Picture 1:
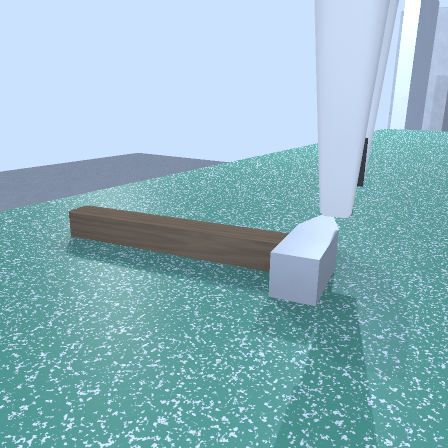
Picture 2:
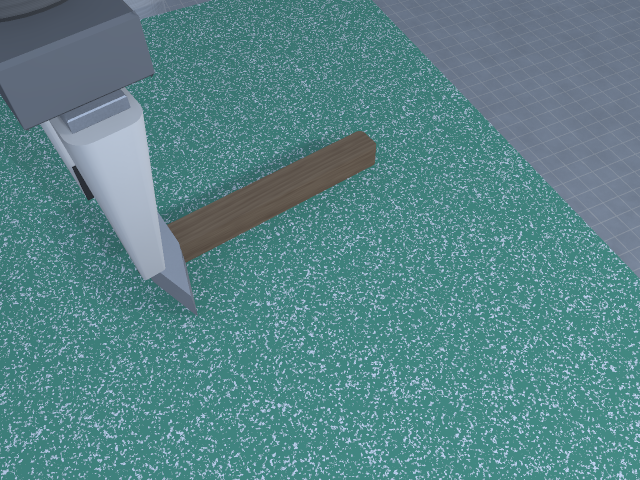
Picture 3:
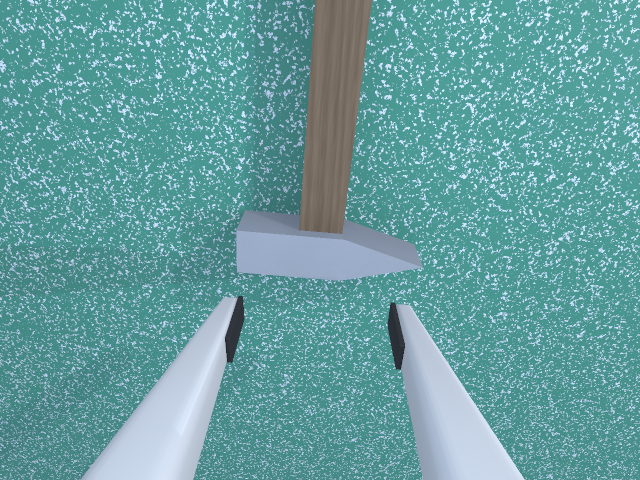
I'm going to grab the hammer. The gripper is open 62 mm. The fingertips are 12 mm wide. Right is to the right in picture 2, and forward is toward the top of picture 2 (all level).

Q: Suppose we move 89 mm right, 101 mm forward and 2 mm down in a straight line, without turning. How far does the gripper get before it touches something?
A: All the way
